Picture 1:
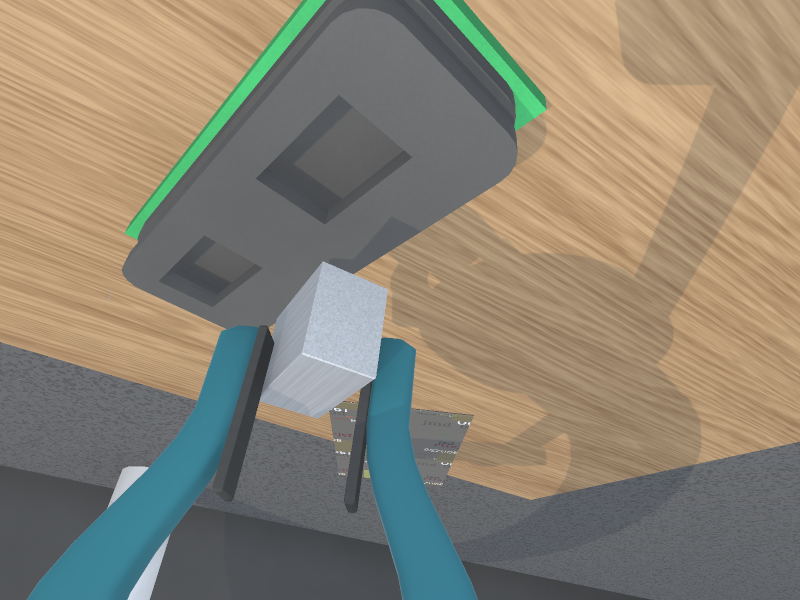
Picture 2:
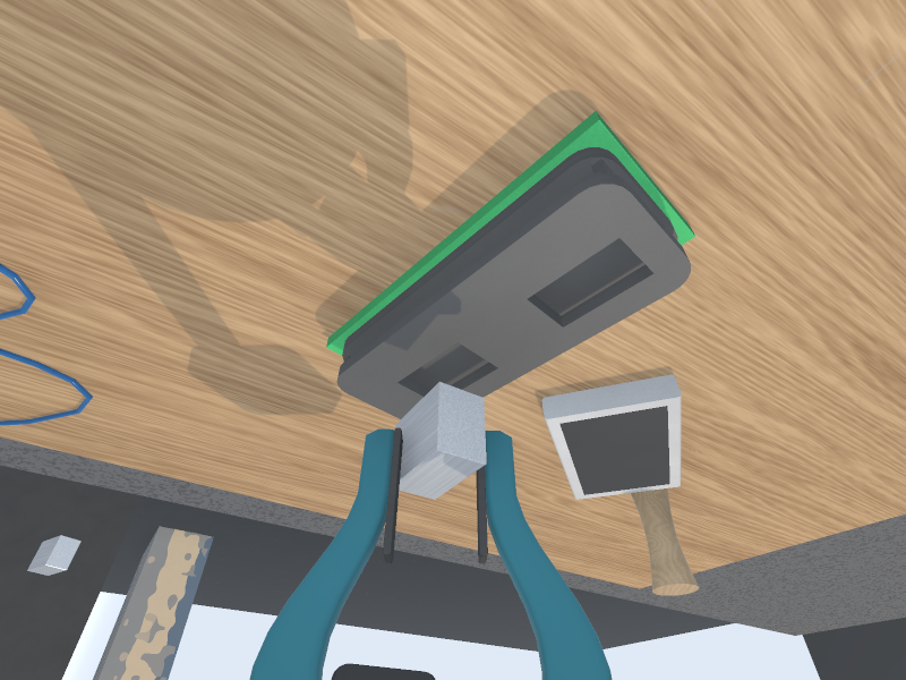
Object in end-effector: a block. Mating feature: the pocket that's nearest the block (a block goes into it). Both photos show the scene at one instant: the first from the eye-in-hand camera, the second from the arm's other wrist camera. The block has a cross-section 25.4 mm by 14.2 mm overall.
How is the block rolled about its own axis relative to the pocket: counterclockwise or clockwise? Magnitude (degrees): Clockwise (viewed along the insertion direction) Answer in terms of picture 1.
12° counterclockwise
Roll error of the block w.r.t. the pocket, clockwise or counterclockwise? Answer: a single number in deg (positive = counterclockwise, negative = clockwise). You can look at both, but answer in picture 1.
12
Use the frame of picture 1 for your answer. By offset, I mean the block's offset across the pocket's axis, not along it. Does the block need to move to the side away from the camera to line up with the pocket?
No
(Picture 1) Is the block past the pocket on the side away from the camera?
Yes
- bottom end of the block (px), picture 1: (329, 303)
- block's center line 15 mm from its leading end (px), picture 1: (316, 366)
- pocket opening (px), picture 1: (330, 168)
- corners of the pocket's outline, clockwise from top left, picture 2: (397, 382), (457, 342), (498, 368), (437, 404)
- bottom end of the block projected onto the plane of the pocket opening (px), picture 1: (346, 220)
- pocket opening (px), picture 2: (446, 375)
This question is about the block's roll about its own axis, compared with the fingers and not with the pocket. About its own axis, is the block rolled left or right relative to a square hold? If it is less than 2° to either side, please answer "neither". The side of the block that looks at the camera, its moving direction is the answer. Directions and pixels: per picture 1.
right
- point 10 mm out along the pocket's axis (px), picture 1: (322, 201)
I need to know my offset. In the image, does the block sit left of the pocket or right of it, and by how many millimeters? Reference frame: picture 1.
Right of it, 6.0 mm
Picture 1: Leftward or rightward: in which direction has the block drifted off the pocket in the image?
Rightward
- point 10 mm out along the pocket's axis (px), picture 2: (446, 400)
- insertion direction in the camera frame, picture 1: [0.08, -0.83, 0.55]
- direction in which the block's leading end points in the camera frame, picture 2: [0.01, -0.75, 0.66]
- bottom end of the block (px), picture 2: (438, 410)
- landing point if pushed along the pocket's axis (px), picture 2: (440, 346)
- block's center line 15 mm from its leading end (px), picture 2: (436, 459)
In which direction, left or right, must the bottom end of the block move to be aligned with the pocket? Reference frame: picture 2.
right
